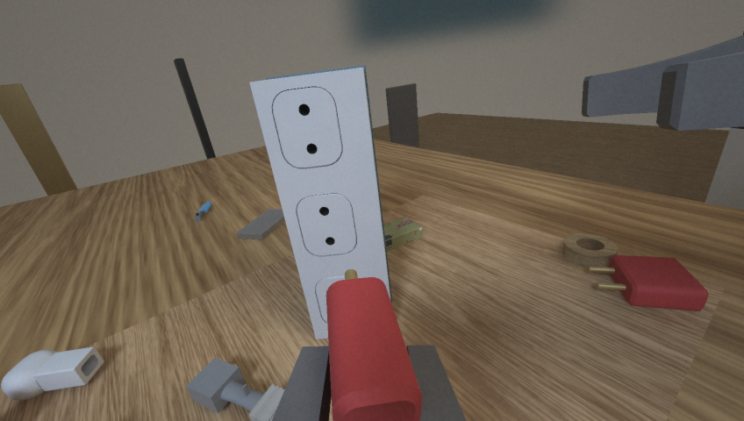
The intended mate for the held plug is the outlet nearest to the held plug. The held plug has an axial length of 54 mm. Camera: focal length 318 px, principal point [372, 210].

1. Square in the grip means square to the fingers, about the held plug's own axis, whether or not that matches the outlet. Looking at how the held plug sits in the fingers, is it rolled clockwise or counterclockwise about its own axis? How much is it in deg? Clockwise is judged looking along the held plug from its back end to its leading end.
0°
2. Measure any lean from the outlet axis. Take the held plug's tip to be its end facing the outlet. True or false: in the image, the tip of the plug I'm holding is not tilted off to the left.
False
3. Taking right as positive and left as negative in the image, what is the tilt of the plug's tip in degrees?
-8°
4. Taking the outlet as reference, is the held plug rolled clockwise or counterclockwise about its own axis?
Clockwise
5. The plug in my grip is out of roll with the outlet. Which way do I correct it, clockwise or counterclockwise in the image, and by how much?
Counterclockwise, by 7°.
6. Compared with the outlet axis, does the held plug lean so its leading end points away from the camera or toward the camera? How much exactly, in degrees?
Away, 3°
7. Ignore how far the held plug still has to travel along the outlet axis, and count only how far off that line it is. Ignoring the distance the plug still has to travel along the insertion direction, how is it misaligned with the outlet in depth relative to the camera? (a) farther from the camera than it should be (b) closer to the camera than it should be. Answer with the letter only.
b
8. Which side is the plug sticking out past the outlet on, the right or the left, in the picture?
right
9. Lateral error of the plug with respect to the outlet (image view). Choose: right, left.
Right
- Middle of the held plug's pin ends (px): [351, 295]
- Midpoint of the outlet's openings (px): [327, 226]
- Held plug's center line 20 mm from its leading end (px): [358, 337]
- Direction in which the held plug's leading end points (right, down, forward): [-0.16, -0.39, 0.91]
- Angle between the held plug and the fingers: 9°
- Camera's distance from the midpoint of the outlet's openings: 18.1 cm
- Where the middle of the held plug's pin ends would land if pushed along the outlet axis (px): [356, 215]
